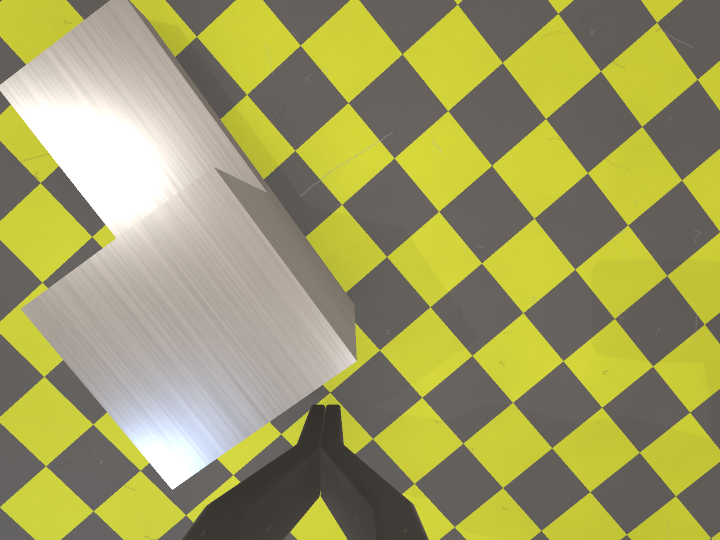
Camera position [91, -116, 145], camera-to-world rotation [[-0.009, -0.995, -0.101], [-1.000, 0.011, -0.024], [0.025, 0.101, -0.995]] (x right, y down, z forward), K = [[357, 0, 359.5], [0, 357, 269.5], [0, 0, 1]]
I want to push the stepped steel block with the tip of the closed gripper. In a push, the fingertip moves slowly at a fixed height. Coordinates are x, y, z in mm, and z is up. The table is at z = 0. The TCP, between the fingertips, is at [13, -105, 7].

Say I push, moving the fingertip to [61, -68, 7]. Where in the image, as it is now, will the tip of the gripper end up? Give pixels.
[230, 312]

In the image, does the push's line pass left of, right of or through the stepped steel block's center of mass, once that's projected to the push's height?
Left of it

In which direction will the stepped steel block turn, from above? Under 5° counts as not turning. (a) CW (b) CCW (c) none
a
